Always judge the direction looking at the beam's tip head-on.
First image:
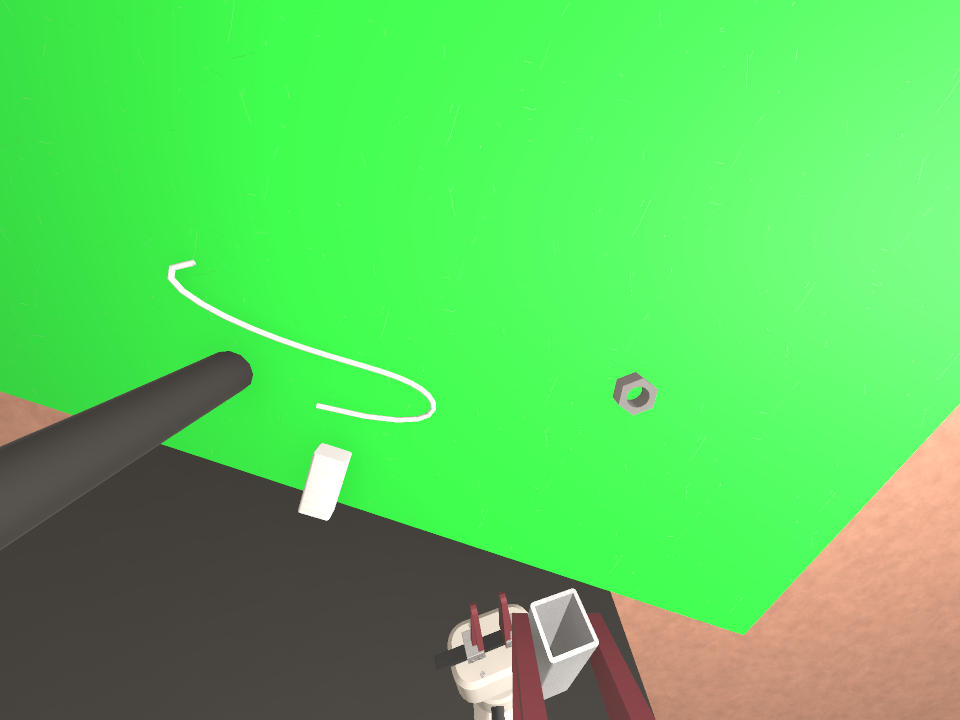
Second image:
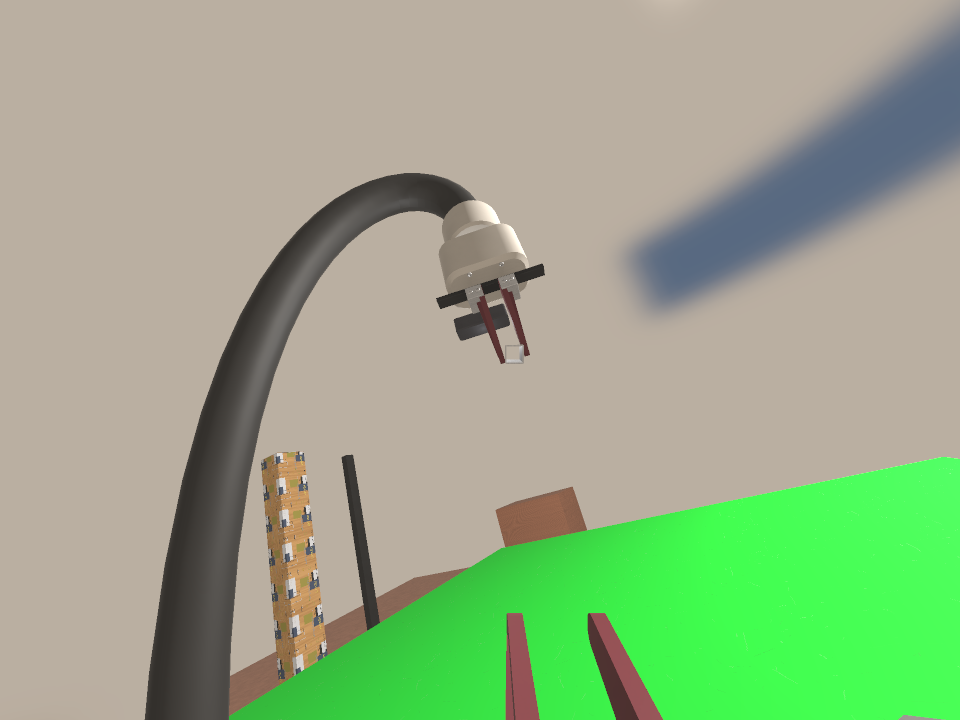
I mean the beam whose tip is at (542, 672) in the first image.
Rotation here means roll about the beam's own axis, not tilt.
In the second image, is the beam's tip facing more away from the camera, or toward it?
Toward

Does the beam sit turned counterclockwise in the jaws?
No

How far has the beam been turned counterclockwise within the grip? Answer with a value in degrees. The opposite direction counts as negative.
-17
